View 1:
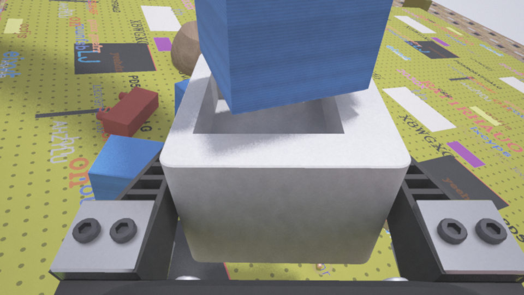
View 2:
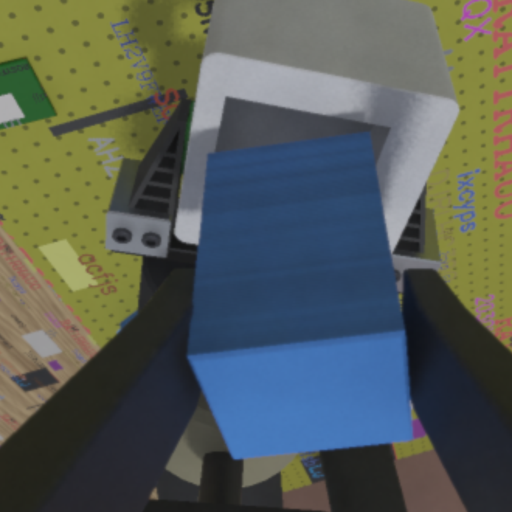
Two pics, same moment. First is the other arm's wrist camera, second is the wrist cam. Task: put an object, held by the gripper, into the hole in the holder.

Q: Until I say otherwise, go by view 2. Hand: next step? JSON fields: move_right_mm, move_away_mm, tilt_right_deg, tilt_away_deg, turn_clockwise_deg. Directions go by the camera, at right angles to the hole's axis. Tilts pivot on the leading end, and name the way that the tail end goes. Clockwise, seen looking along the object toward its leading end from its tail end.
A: {"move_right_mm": -2.0, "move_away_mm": -0.8, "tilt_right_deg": -2, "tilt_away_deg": 0, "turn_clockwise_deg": 21}

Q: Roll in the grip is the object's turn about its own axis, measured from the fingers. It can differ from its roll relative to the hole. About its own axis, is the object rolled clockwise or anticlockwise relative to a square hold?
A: Anticlockwise

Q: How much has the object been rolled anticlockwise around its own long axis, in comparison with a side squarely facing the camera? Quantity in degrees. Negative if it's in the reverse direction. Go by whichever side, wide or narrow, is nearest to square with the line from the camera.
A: 6

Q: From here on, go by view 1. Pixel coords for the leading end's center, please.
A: [276, 69]

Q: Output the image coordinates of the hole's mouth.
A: [268, 93]

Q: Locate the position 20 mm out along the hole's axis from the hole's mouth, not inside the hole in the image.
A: [268, 23]

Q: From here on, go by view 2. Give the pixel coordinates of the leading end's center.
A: [299, 198]

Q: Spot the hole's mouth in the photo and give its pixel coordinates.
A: [291, 173]

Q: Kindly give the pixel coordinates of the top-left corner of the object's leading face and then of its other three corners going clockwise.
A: [211, 153], [366, 132], [377, 238], [242, 255]

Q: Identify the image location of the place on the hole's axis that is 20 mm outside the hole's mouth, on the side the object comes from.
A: [290, 235]

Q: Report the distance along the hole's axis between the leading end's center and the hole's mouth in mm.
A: 7.6 mm

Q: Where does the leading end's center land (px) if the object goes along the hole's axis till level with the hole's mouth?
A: [299, 176]

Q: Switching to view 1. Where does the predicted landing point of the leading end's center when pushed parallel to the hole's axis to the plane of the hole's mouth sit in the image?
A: [276, 93]

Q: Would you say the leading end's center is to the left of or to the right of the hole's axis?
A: Right

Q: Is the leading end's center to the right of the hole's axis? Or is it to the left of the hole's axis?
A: Right

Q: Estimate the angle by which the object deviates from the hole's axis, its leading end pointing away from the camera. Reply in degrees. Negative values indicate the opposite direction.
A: -1
